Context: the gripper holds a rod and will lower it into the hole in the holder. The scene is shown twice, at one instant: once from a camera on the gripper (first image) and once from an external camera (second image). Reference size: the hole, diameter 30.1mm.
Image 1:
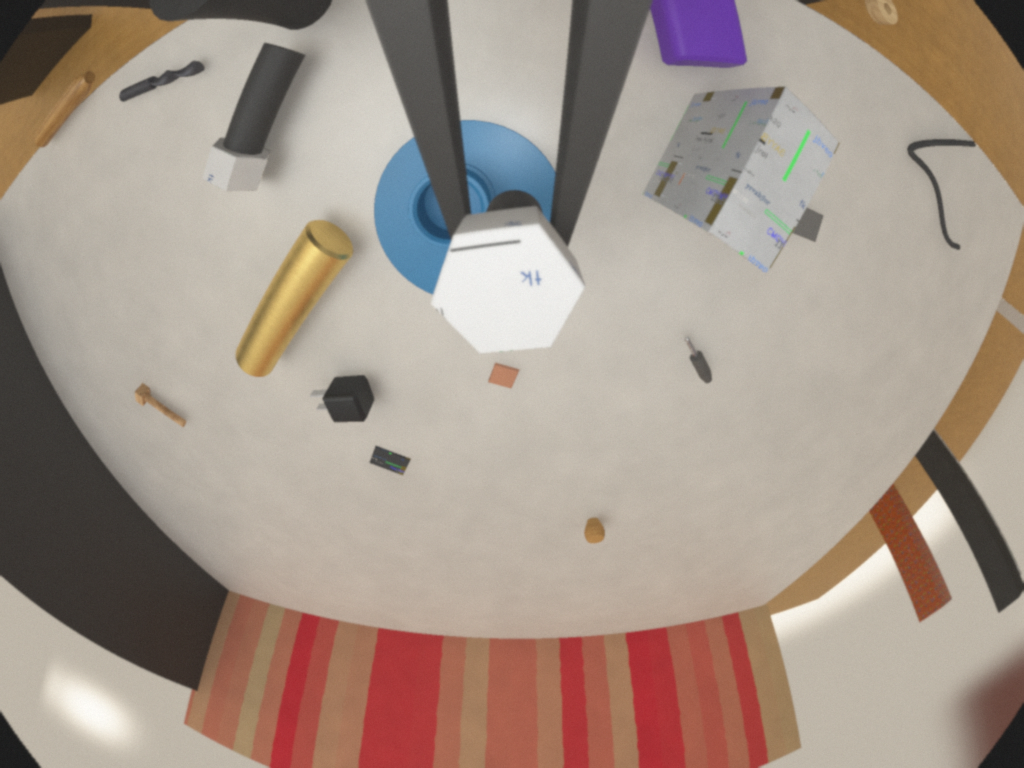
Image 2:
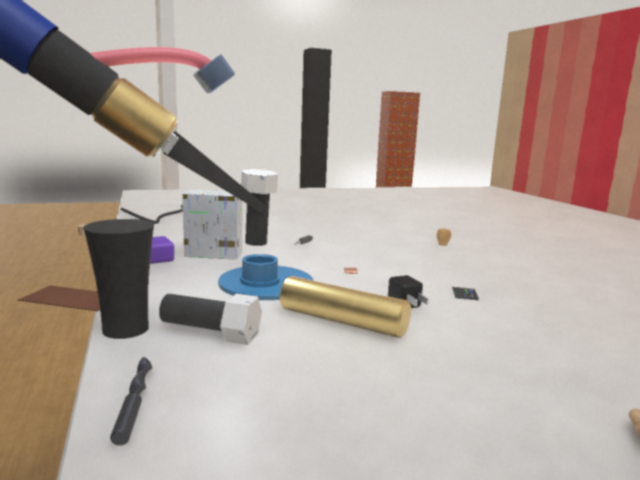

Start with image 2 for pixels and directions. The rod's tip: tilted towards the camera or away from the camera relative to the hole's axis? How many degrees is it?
1° away
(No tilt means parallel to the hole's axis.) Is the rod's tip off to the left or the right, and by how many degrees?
The left, 2°
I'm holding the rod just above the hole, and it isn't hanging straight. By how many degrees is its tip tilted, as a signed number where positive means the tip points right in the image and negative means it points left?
-2°
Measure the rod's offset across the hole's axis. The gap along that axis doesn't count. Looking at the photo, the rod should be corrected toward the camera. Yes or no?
Yes
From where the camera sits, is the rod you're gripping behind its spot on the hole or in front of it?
Behind
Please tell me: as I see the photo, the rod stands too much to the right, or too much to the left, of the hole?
Too much to the left
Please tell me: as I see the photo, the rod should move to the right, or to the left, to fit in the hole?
To the right
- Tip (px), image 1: [514, 216]
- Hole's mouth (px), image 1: [447, 210]
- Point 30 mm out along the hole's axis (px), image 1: [435, 224]
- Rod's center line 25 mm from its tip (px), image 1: [512, 233]
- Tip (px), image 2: [256, 242]
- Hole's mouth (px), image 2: [260, 258]
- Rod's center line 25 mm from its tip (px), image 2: [257, 220]
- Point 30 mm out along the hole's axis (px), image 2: [260, 230]
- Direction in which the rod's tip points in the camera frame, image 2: [-0.08, 0.96, 0.26]
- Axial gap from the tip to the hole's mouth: 9 mm
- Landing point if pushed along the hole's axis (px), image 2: [256, 250]
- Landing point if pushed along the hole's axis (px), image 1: [514, 212]
